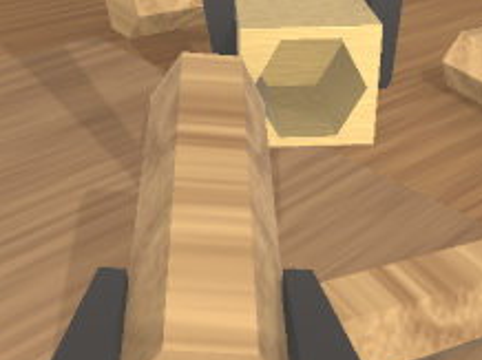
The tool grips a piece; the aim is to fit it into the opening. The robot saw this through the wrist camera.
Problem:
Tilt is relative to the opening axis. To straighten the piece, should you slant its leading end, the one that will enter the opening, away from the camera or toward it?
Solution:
away
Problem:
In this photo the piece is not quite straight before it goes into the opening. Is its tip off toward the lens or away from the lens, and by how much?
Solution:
Toward the lens, 9°
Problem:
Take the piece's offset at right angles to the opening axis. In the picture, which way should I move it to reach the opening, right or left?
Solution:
right
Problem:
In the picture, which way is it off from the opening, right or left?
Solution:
left
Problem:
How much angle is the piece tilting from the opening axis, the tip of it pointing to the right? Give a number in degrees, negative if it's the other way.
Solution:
3
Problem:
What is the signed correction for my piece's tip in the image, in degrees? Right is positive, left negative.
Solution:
-3°
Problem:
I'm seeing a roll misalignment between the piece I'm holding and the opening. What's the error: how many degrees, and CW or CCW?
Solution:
6° CW
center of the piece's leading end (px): (207, 100)
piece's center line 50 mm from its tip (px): (206, 212)
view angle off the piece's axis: 28°
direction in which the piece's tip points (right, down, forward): [0.00, -0.64, 0.77]
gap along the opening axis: 2 mm
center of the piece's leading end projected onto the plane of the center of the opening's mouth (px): (207, 97)
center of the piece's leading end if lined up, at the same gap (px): (310, 92)
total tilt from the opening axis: 10°
